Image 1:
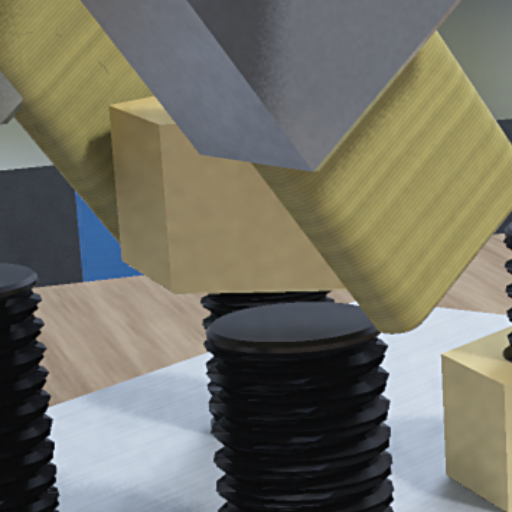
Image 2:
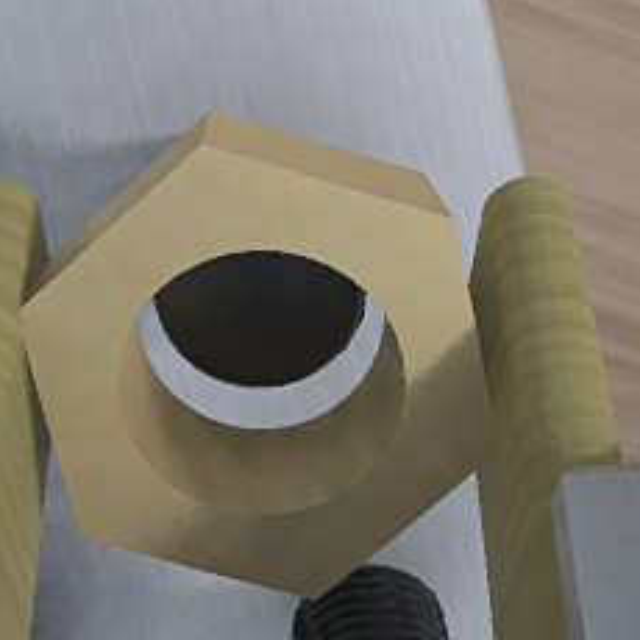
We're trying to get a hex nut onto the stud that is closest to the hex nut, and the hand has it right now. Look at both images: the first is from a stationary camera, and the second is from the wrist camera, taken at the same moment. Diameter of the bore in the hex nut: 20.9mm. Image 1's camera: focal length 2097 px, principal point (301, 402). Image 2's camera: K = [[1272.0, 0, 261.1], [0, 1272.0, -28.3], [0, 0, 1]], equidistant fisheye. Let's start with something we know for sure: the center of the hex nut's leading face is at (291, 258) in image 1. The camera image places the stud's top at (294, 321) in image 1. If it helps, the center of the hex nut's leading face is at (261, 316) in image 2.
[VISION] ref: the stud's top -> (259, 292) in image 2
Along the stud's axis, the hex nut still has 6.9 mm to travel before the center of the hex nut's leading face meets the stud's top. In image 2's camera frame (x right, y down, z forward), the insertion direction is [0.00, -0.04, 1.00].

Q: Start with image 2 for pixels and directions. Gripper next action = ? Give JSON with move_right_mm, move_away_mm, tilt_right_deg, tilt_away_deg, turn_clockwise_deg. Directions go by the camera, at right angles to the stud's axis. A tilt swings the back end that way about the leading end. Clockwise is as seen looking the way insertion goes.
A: {"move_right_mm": -0.2, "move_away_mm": -0.1, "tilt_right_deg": 0, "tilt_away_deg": 0, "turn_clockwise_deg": 0}
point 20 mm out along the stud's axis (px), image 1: (283, 135)
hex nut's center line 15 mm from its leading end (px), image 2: (261, 378)
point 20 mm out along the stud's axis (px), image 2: (258, 368)
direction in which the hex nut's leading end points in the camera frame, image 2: [0.00, -0.04, 1.00]
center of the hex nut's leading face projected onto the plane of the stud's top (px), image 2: (261, 293)
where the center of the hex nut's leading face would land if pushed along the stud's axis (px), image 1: (294, 321)
